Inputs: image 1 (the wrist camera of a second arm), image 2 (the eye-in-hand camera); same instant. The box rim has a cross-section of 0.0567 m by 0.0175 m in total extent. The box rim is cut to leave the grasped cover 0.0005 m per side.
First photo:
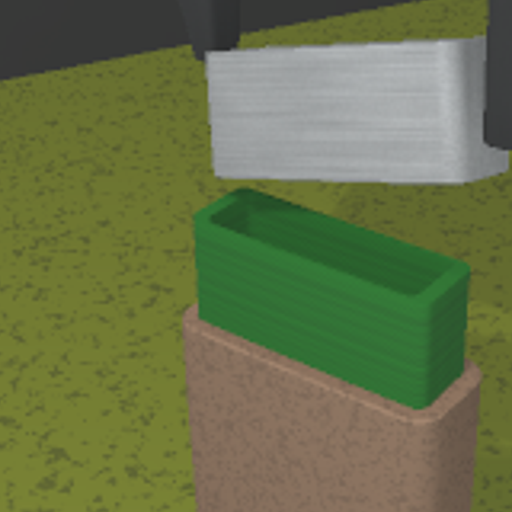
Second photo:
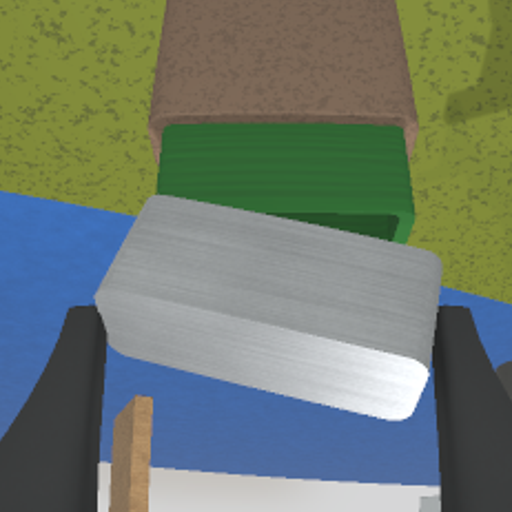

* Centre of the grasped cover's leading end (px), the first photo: (356, 173)
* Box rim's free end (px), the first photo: (326, 241)
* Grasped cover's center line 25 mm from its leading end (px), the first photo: (347, 46)
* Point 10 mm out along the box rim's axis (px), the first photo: (327, 196)
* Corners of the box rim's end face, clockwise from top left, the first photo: (187, 217), (242, 185), (475, 265), (427, 306)
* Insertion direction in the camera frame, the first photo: [-0.03, 0.93, 0.37]
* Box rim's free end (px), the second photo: (284, 231)
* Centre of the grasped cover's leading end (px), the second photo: (288, 256)
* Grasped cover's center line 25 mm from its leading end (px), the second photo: (255, 355)
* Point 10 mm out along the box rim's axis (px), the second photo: (284, 271)
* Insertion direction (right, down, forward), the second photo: [0.00, -0.94, 0.35]
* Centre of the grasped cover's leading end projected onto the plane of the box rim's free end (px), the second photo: (287, 209)
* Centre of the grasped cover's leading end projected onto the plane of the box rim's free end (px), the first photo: (355, 223)

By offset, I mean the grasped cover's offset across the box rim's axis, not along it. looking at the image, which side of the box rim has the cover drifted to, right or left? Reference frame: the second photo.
right

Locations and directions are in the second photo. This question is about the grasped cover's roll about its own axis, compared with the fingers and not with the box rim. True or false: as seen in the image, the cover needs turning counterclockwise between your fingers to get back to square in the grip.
True

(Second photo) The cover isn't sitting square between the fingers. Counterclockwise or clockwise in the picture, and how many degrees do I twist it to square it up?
Counterclockwise, 2°

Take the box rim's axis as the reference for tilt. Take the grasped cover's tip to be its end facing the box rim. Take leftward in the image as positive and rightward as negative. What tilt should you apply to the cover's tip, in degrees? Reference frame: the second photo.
14°

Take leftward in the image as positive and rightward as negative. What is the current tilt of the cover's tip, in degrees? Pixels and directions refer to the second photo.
-14°

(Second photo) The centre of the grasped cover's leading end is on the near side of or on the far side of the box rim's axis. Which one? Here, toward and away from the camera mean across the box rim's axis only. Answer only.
Near side

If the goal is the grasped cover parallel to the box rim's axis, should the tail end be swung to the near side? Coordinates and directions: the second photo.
No

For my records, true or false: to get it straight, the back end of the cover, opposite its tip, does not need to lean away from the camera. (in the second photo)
False
